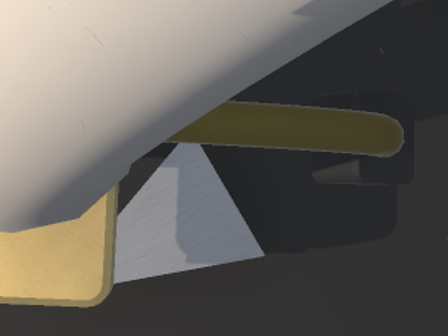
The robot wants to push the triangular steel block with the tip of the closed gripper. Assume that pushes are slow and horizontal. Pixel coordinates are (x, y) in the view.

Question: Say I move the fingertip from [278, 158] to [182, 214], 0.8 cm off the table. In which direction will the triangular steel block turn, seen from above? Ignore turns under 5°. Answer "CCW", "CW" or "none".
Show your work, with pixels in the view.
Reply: In the view, it goes mostly left.
The center of mass is at [169, 226].
The push's line passes through the center of mass.
Pushing left, through the center of mass, slides it with almost no turn.
Answer: none
